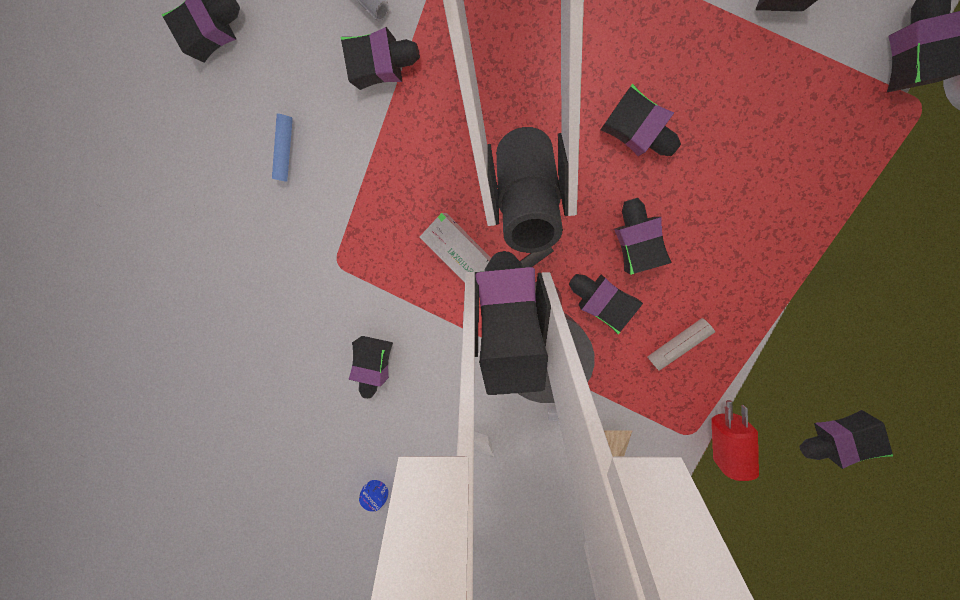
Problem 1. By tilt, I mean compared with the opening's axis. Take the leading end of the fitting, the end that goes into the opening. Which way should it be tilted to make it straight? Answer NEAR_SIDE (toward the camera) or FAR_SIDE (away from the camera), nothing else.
NEAR_SIDE

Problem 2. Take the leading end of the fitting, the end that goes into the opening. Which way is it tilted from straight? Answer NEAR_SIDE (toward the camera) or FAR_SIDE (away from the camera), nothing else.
FAR_SIDE

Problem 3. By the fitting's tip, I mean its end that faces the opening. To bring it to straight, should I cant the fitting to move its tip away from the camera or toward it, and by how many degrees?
Tip toward the camera, 2°

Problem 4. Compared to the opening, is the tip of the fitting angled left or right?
Left.

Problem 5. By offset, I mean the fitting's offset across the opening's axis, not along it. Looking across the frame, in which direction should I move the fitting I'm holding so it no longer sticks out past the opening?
To the right.

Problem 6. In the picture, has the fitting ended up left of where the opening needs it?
Yes

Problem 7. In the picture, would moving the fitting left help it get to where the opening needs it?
No

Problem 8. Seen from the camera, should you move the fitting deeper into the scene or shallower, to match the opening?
Shallower
